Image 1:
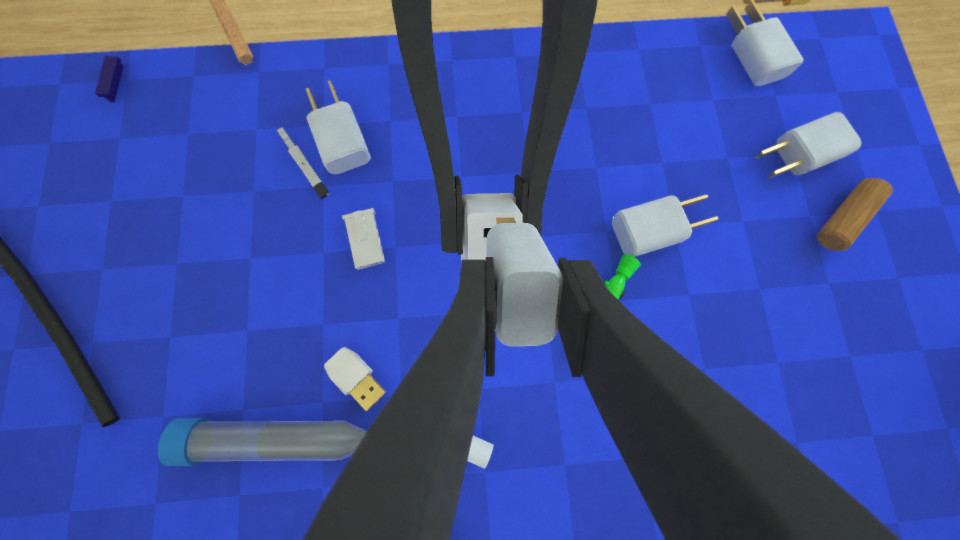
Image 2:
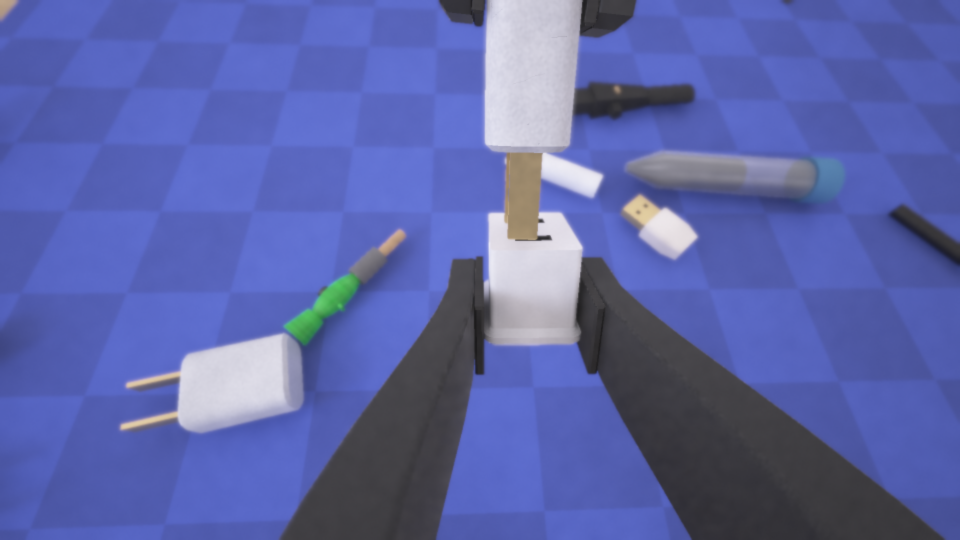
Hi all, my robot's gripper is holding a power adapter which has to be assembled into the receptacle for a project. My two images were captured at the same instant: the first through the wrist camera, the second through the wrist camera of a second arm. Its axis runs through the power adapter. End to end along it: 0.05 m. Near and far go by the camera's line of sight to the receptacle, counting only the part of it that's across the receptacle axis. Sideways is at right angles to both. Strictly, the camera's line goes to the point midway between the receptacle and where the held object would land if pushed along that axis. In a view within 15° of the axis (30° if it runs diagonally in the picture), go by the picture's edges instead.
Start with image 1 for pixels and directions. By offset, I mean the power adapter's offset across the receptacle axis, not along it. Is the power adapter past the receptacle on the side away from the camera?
No
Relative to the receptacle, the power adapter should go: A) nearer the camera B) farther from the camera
B
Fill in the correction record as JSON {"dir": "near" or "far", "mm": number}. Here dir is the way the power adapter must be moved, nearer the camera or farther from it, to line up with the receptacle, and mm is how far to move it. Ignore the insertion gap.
{"dir": "far", "mm": 4.0}
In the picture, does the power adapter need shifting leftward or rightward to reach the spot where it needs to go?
It needs shifting leftward.
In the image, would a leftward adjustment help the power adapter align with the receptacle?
Yes
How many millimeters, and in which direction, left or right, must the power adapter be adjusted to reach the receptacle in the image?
4.9 mm, left
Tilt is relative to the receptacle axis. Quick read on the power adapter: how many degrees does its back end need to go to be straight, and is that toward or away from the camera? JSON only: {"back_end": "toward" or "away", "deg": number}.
{"back_end": "toward", "deg": 2}
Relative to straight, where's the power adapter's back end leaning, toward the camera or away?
It's leaning away from the camera.
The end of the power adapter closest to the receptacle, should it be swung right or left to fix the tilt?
It should be swung left.
